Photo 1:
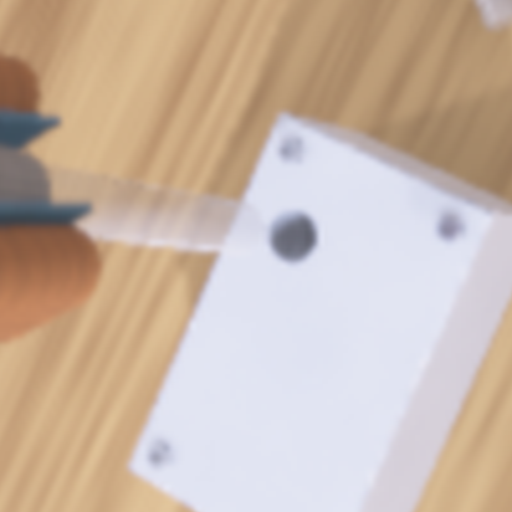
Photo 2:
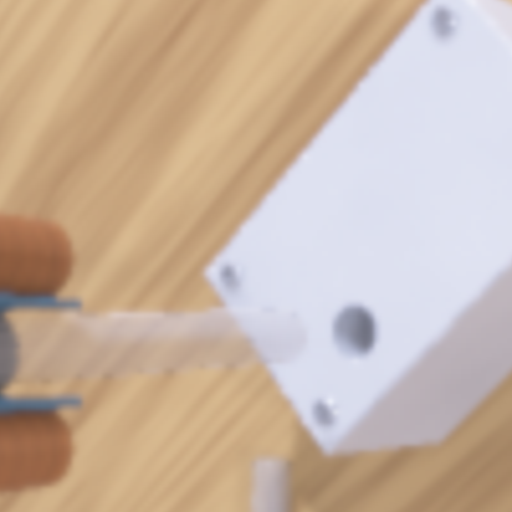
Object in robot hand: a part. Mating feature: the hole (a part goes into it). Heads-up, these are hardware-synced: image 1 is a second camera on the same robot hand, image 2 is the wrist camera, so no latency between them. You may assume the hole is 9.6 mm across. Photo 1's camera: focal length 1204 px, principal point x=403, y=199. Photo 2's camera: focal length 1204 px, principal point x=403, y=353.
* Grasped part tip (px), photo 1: x=244, y=228
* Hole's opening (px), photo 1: x=292, y=236
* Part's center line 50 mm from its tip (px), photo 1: x=52, y=199
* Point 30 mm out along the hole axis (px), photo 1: x=209, y=231
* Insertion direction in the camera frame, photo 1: [0.34, 0.05, 0.94]
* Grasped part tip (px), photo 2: x=288, y=335
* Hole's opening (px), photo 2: x=354, y=331
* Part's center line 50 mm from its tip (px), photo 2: x=37, y=349
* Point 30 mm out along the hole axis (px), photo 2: x=239, y=328
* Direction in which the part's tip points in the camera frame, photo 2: [0.55, -0.05, 0.83]
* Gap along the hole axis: 18.1 mm
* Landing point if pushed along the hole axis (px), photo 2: x=354, y=336
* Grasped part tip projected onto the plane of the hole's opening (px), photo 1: x=291, y=231
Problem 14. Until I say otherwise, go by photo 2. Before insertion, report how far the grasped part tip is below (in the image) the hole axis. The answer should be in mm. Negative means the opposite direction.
0.9
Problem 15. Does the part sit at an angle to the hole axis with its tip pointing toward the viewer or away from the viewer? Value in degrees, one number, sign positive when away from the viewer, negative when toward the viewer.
-0.1
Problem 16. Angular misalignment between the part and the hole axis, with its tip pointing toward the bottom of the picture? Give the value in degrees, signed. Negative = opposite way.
-2.8
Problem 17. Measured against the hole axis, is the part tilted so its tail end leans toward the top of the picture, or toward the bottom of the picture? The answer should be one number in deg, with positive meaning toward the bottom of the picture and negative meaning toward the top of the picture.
2.8
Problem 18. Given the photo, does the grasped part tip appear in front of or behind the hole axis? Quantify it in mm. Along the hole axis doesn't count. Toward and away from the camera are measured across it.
Behind, 0.1 mm
